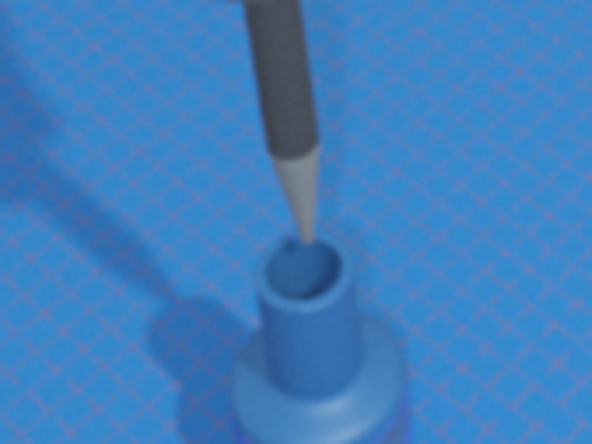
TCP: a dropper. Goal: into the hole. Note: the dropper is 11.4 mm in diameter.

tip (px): (307, 239)
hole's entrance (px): (303, 269)
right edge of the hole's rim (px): (342, 262)
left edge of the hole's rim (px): (264, 275)
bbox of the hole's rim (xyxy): [264, 238, 342, 300]
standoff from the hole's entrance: 7 mm
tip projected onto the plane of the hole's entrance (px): (310, 258)
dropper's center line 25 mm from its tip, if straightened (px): (298, 163)
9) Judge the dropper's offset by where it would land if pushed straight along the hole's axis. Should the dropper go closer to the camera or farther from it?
Closer
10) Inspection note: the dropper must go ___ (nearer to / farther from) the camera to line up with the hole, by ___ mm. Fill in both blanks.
Nearer to, 3 mm
